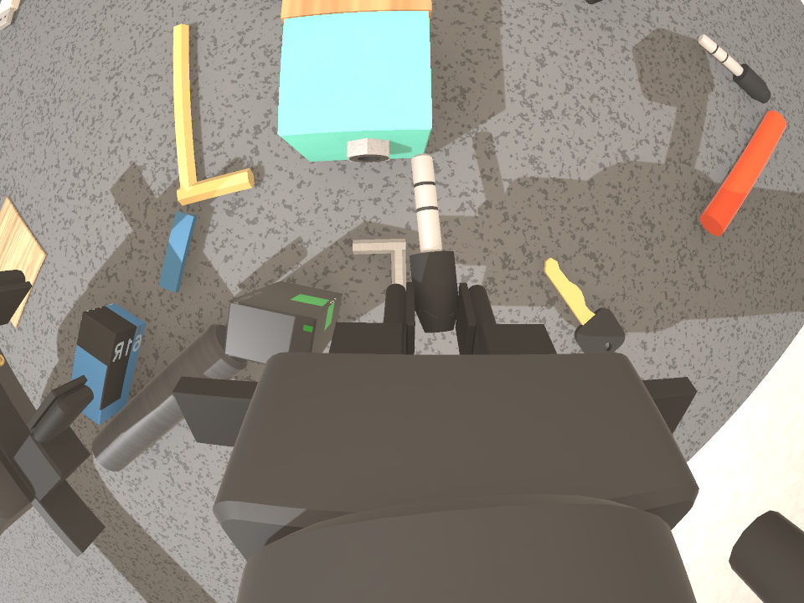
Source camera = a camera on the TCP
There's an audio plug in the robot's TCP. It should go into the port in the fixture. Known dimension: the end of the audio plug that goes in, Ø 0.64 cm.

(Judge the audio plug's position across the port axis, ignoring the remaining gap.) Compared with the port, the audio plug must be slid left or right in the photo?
Left
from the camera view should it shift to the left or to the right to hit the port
to the left
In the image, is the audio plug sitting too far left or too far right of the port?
Right
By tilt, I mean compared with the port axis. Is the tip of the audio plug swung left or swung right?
It's swung left.
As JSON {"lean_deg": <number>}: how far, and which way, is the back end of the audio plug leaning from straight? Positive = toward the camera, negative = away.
{"lean_deg": 9}
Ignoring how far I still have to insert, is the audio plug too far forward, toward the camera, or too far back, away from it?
It's too far forward.
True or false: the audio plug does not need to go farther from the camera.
False
